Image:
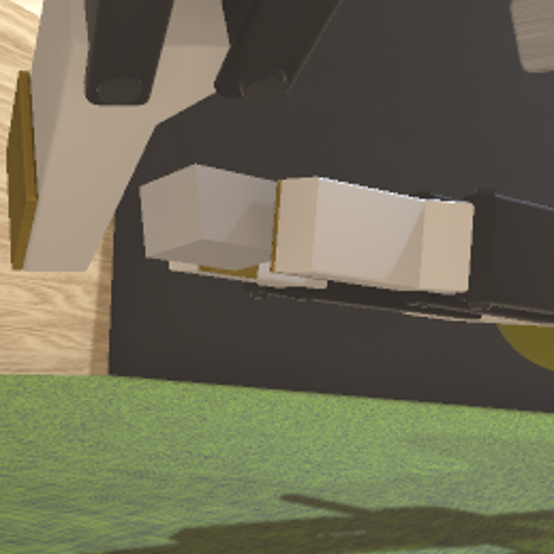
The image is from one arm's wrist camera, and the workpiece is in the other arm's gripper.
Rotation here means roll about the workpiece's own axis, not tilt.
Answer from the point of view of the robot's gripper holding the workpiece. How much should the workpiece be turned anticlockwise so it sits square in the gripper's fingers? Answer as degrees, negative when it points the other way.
13.6

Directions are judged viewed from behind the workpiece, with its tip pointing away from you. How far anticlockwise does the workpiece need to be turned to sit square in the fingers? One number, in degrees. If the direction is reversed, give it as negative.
13.6
